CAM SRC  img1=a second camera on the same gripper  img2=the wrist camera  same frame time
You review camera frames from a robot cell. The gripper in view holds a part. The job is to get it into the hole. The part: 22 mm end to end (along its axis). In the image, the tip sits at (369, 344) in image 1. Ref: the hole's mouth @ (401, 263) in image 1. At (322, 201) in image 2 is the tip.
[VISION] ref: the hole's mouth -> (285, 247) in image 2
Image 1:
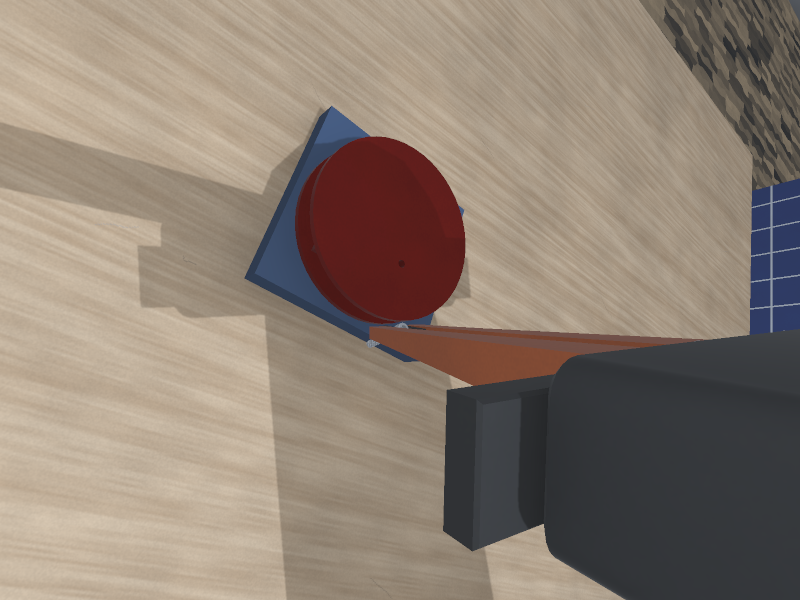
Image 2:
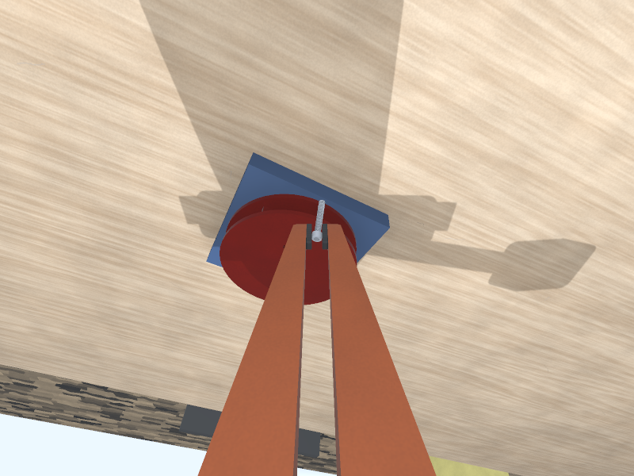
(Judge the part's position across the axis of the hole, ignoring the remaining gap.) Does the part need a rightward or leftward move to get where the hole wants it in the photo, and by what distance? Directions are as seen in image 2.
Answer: Leftward, 15.2 mm
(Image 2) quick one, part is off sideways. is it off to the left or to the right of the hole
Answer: to the right
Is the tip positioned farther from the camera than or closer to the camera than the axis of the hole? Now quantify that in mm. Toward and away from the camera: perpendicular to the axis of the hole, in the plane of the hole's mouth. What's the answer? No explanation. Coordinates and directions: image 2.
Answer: Closer, 34.8 mm
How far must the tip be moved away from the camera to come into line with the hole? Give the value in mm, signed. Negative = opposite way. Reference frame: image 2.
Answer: 34.8
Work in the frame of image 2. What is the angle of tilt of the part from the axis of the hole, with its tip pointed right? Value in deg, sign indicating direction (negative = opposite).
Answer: 2.1
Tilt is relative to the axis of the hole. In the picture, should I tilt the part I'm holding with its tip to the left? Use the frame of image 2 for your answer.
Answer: Yes
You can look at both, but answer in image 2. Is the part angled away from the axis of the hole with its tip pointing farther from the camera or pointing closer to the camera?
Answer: Closer
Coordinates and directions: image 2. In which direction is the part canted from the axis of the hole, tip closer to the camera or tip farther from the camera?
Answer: Closer
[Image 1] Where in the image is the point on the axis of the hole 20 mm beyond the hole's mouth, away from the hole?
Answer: (432, 253)
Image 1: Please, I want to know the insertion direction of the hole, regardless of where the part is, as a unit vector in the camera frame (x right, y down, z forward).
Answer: [-0.60, 0.13, 0.79]
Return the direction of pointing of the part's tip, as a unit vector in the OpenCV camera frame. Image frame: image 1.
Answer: [-0.62, 0.32, 0.72]
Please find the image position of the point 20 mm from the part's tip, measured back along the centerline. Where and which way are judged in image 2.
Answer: (316, 236)
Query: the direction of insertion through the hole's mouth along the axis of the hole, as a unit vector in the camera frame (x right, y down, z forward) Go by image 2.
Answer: [0.06, -0.70, 0.71]
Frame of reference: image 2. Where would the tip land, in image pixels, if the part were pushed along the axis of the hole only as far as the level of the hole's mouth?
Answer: (322, 201)
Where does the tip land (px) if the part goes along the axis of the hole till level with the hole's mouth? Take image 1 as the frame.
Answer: (368, 344)
